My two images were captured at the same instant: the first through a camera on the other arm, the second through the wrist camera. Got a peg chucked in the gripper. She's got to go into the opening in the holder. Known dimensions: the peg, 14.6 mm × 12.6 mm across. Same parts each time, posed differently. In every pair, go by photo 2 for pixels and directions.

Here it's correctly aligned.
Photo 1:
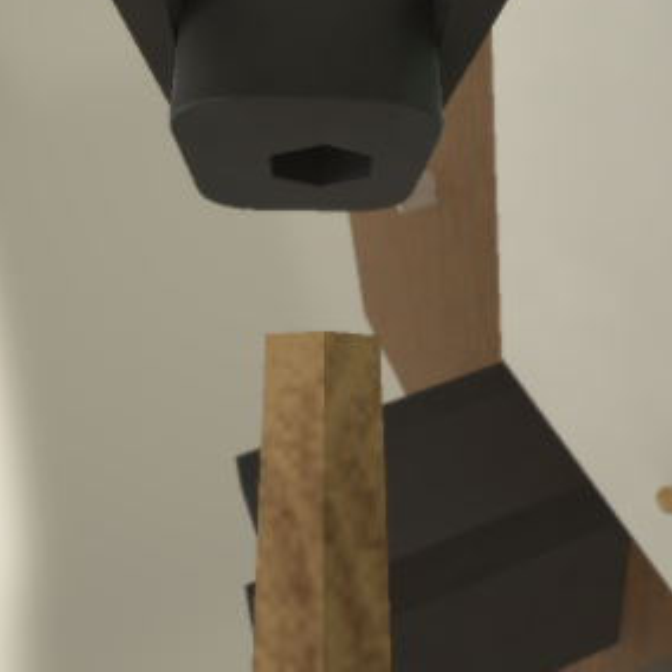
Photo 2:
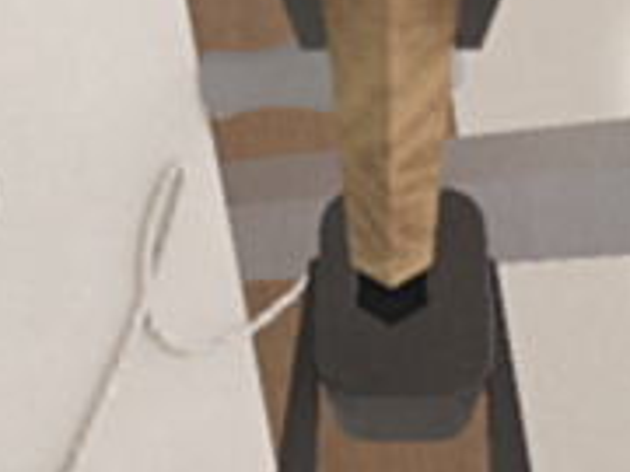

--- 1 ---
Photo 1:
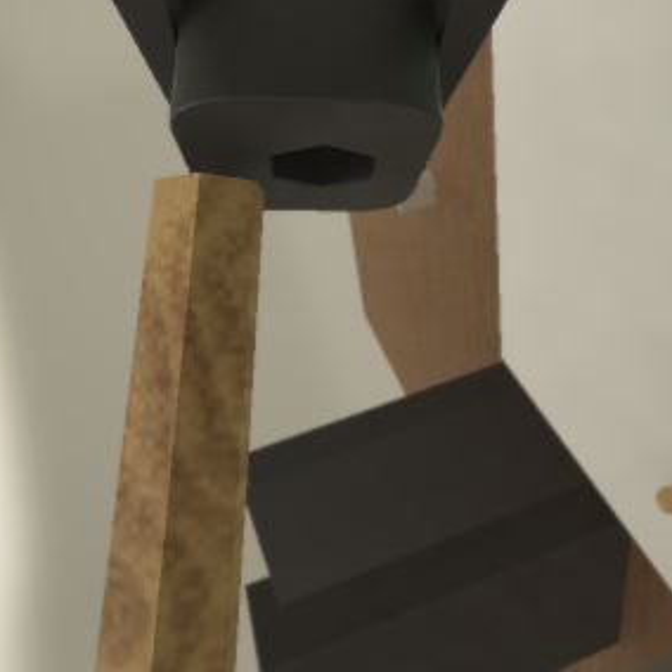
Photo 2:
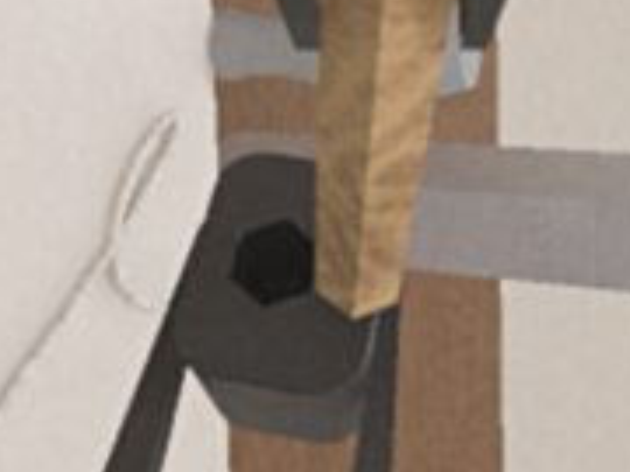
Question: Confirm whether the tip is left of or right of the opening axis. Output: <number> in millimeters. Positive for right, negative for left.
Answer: +13.2
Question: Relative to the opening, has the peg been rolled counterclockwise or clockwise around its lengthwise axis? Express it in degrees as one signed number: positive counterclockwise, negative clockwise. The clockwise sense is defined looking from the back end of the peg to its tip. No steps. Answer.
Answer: +3.1
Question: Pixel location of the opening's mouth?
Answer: (274, 261)

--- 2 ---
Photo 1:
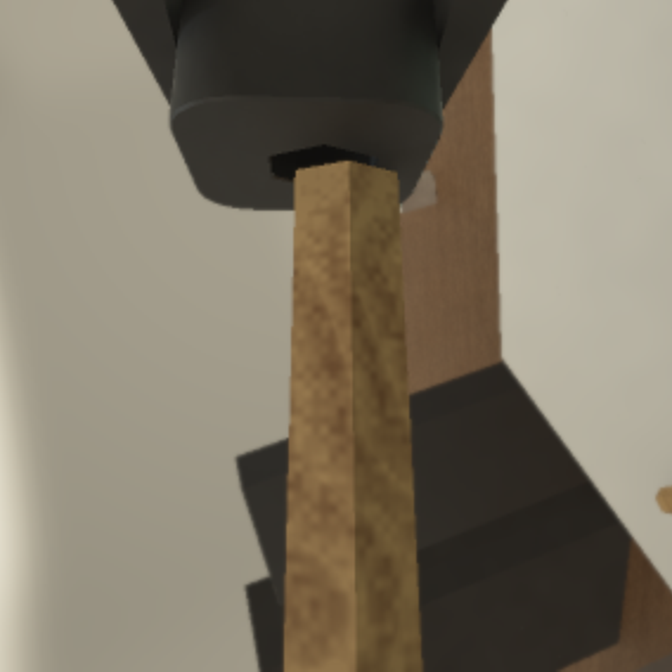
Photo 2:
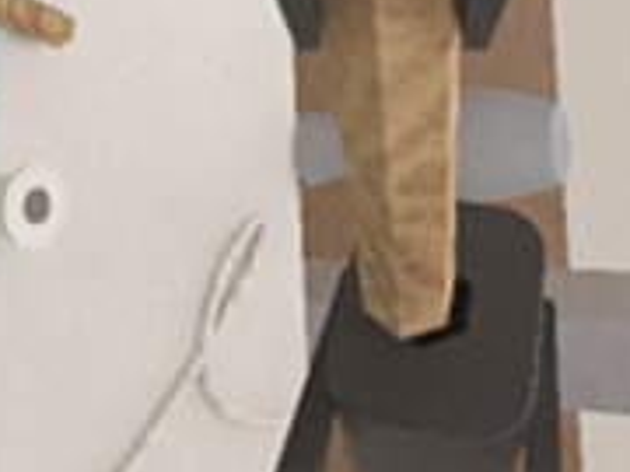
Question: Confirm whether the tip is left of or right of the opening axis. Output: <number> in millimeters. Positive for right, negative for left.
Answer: -2.8
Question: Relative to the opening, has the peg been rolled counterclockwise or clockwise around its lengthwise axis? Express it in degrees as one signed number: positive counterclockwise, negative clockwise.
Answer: -1.0
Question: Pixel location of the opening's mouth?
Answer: (426, 301)

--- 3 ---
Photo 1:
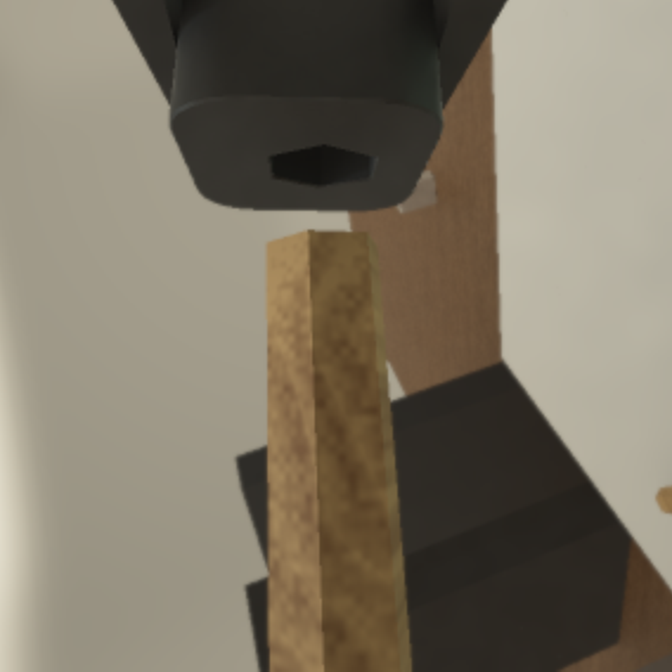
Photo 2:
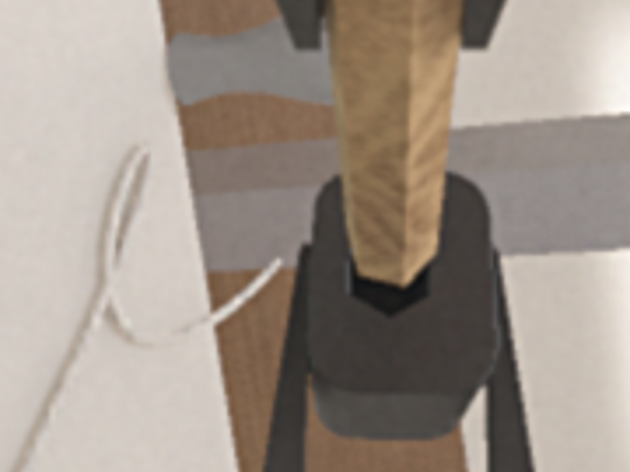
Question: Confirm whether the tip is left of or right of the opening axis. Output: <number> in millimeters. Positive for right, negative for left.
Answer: -0.4
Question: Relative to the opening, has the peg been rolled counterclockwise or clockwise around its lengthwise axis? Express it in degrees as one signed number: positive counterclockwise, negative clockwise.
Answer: +15.6
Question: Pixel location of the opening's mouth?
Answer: (389, 272)

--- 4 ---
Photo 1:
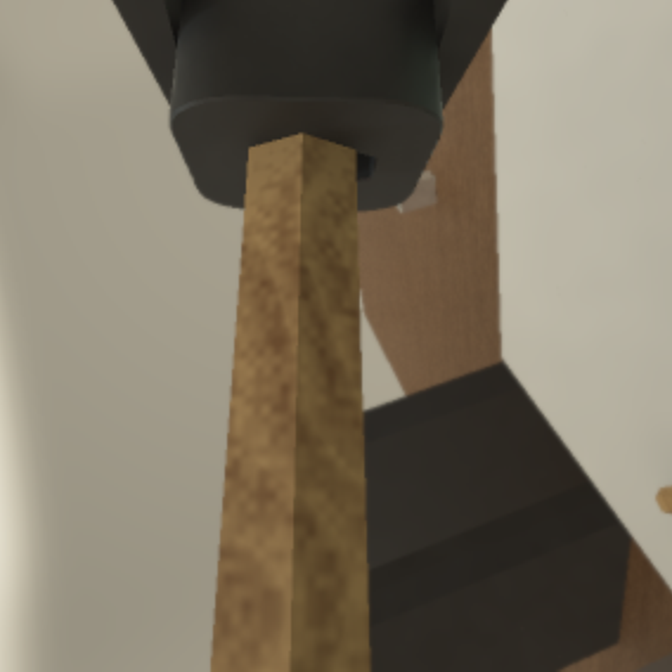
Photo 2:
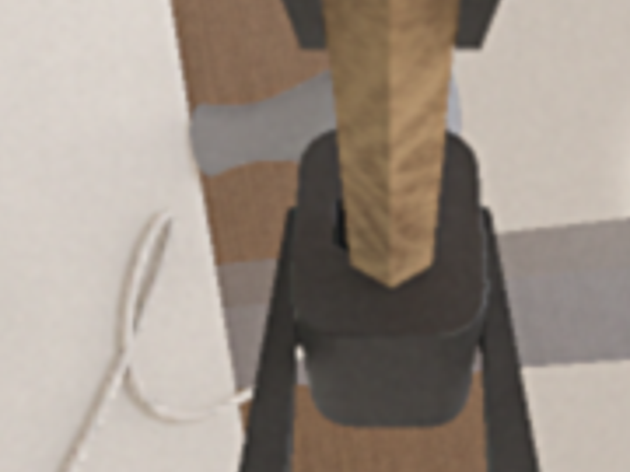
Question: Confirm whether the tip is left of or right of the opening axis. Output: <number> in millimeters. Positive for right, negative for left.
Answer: +2.5
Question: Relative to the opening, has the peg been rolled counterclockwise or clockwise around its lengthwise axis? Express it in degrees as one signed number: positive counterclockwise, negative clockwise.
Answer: 0.0
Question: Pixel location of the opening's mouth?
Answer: (375, 221)
